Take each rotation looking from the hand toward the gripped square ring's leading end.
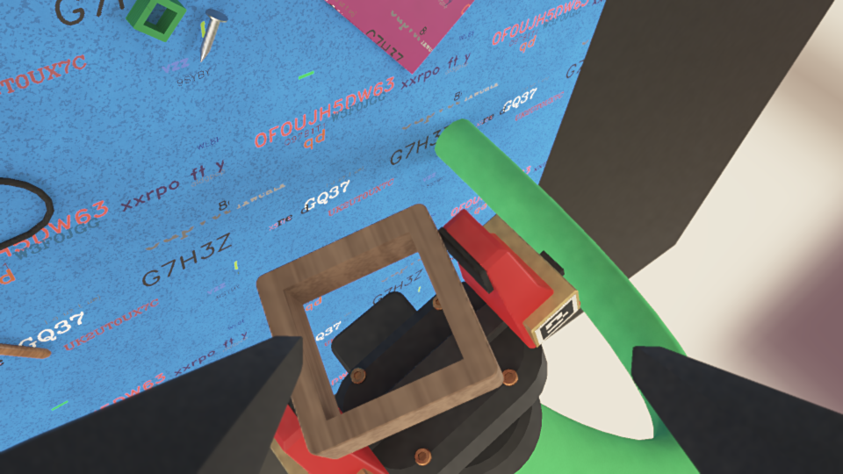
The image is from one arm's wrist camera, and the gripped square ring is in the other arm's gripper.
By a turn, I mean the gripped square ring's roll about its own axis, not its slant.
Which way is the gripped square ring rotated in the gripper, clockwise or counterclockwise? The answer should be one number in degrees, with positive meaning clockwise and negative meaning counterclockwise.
-18
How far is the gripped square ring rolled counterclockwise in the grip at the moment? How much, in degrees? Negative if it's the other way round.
18
